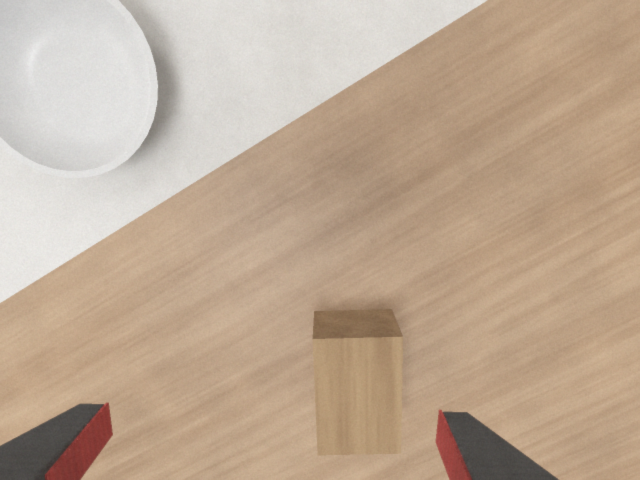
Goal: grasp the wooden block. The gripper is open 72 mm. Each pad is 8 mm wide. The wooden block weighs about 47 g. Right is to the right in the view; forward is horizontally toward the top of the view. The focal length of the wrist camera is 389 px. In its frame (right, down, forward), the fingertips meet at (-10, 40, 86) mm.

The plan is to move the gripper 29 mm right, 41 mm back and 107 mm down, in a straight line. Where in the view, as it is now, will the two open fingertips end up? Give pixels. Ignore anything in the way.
(289, 344) and (429, 347)

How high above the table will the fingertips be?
10 mm

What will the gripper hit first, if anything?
Nothing
